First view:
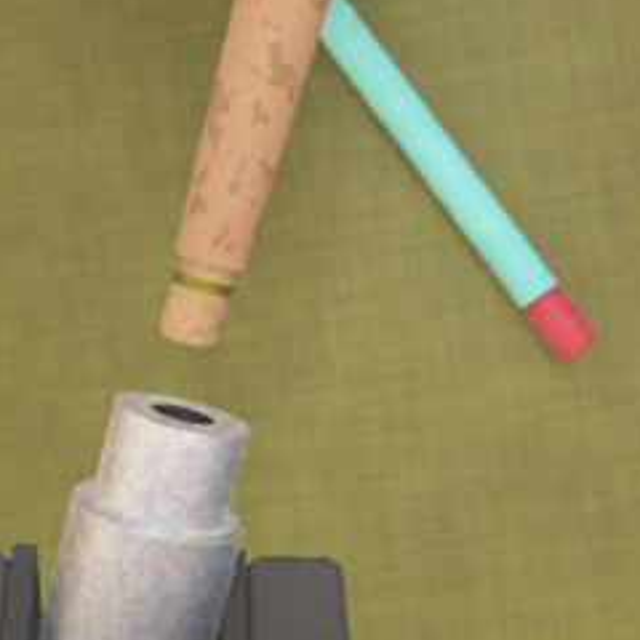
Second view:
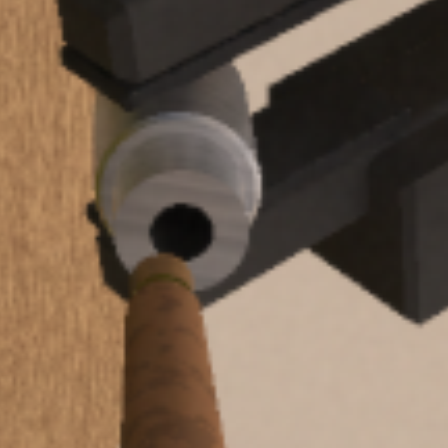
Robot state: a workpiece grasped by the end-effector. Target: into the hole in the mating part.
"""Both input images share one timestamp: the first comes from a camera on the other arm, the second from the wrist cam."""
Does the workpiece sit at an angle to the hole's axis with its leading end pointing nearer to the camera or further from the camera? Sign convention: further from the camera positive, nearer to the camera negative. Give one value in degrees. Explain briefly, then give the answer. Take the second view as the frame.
Leading end at [161, 278]
20 mm back along its center line: [169, 405]
If it were straight, that would be at [169, 412]
The difference has a component of 7.3 px nearer to the camera
At about 12.34 px/mm, that's 7.3 / 12.34 = 0.6 mm
Its back end leans asin(0.6 / 20) = 2° that way, so its leading end points further from the camera
So: +2
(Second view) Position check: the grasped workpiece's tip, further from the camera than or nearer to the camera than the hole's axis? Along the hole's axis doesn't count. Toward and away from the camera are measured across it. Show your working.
The second view: leading end at [161, 278], hole at [181, 232]
The first view: leading end at [187, 339], hole at [182, 414]
Let g be the gap along the axis, d the offset away from the second view's camera, and s the offset to the right in the second view
s ≈ -1.9 mm
In the second view it looks 3.4 mm out along the axis: 0.45 g + 0.89 d + 0.01 s = 3.4
In the first view it looks 5.8 mm out along the axis: 0.98 g - 0.01 d - 0.22 s = 5.8
Solving: g = 5.5 mm, d = 1.1 mm
So: further
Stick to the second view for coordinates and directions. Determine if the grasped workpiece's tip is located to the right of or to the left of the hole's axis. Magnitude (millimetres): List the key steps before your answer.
Leading end at [161, 278], hole at [181, 232]
Gap along the axis ≈ 5.5 mm
Pushed straight in, it lands at [159, 246]
Its miss has a component of 23.7 px to the left
Scale that way ≈ 12.54 px/mm
Offset = 23.7 / 12.54 = 1.9 mm
So: 1.9 mm left
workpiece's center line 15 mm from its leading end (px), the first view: [238, 154]
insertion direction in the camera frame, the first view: [-0.24, 0.96, 0.15]
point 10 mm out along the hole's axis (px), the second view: [186, 291]
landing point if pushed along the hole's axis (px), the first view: [170, 405]
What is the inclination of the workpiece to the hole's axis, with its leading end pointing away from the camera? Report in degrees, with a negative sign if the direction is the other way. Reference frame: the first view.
0
